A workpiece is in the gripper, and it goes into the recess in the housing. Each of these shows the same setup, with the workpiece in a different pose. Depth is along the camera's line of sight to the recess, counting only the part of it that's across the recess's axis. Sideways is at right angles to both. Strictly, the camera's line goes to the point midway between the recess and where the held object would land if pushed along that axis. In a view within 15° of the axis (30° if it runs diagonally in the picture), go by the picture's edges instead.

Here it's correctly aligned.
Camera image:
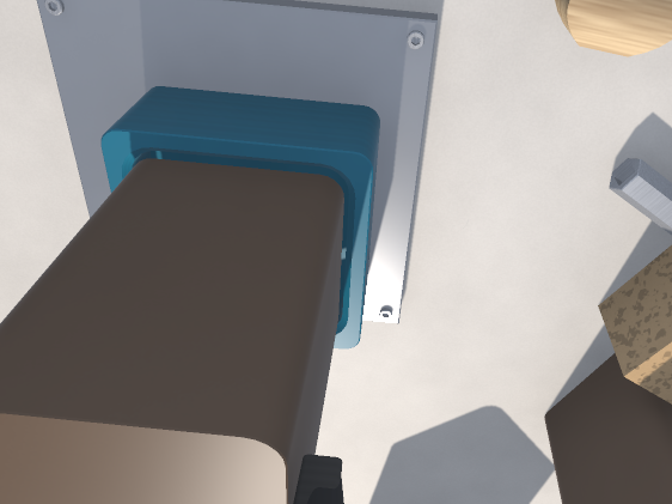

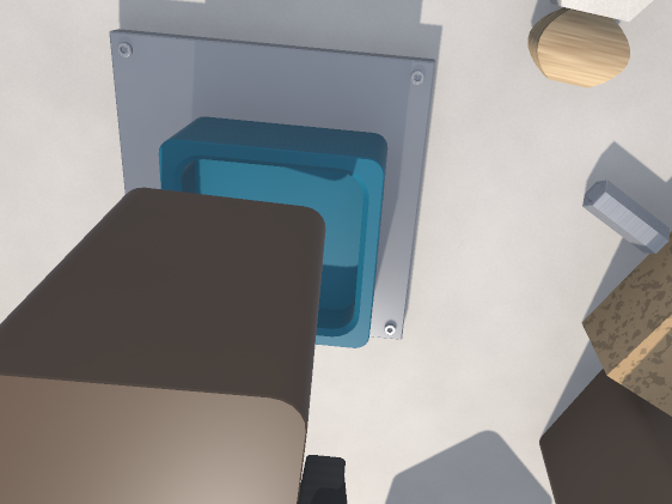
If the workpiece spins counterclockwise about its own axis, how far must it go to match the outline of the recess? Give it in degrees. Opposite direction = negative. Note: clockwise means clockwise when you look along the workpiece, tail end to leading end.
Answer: +4

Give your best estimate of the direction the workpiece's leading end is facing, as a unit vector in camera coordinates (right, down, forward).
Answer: [-0.05, -0.41, 0.91]

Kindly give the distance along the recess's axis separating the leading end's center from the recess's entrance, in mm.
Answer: 24 mm

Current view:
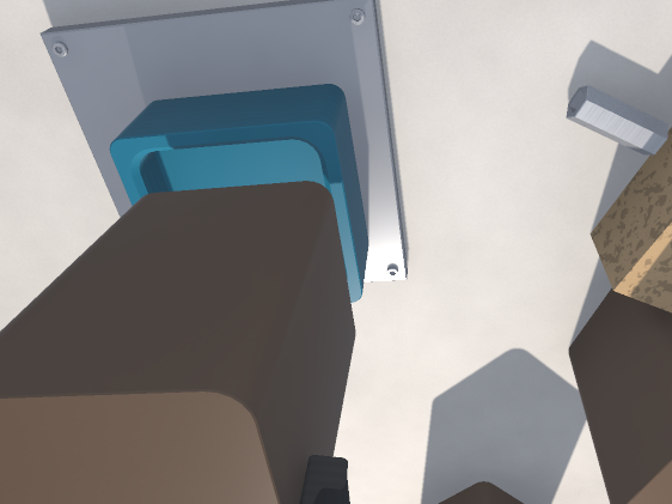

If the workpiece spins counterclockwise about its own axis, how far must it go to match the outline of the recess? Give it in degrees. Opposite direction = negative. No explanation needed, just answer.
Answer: 0

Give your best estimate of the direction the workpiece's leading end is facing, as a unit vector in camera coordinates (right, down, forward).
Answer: [0.08, -0.46, 0.89]

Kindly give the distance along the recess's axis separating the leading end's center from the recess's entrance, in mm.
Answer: 26 mm

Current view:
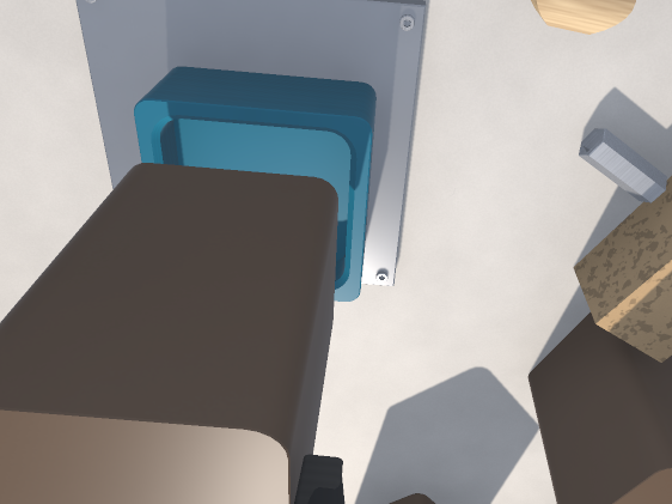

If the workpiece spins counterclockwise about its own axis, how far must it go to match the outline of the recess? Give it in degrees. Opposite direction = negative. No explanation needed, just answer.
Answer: 0

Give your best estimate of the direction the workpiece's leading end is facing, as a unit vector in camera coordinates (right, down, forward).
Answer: [0.04, -0.54, 0.84]

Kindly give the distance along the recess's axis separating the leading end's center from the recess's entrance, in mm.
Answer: 26 mm

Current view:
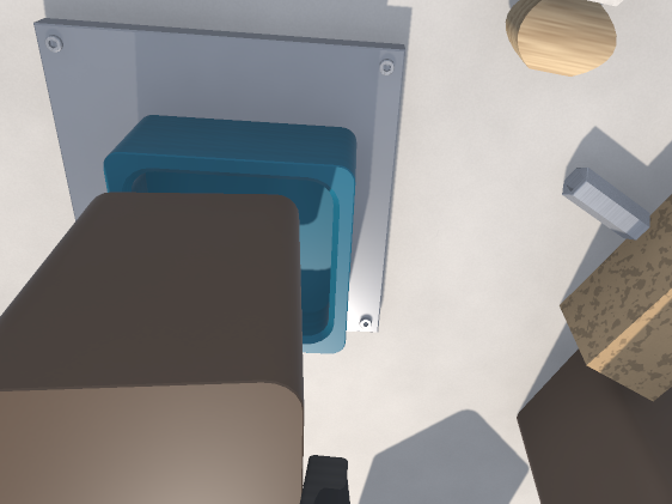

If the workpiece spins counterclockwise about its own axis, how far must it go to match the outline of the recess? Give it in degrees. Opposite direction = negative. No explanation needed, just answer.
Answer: 0

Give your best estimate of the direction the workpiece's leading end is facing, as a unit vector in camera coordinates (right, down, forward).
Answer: [-0.14, -0.42, 0.90]

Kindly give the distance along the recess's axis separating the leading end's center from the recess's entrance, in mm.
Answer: 10 mm

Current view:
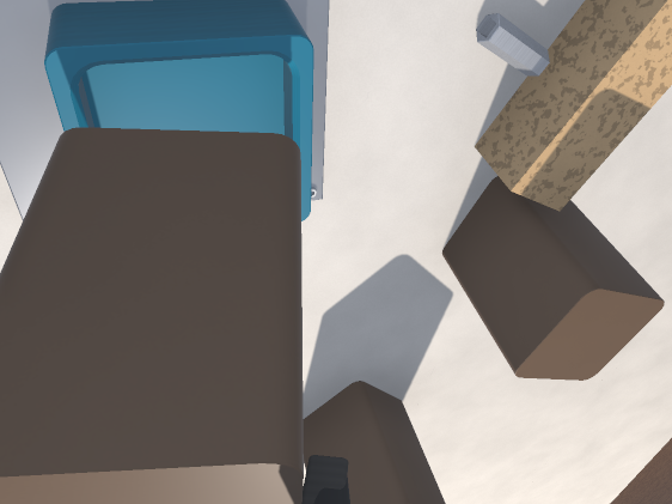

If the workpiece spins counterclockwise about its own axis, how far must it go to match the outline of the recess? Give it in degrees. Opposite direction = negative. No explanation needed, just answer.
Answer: 0

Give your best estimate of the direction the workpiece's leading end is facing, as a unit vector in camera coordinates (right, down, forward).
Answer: [-0.10, -0.73, 0.68]

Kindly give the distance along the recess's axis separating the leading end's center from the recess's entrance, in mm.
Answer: 30 mm

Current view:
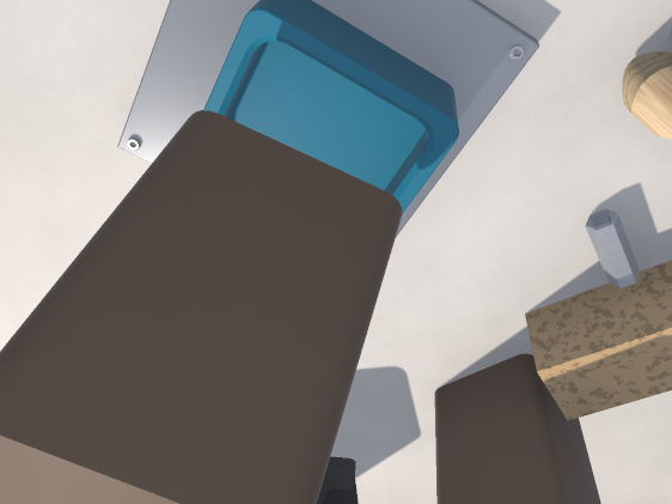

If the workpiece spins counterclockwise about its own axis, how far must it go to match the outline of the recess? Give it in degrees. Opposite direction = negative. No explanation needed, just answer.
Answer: -7

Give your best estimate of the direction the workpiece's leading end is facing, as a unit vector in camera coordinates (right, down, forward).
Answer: [0.23, -0.69, 0.69]

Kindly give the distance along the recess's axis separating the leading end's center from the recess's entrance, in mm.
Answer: 34 mm

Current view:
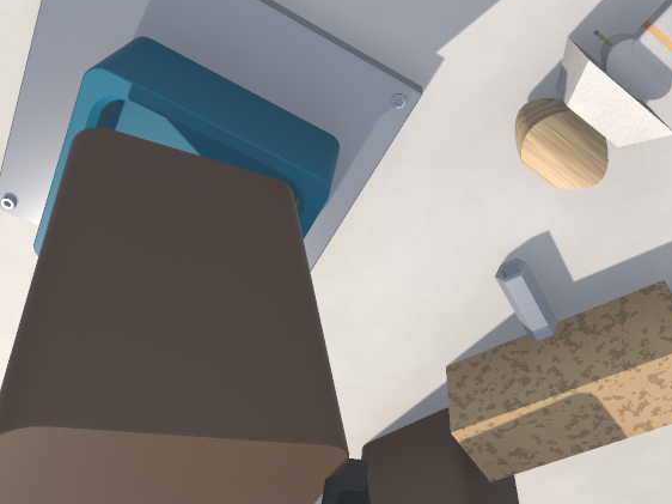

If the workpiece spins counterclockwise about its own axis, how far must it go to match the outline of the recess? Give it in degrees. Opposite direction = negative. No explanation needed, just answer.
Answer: -1

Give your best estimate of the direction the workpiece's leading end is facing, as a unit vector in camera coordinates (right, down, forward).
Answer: [-0.24, -0.63, 0.74]

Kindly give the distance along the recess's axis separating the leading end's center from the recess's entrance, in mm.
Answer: 12 mm
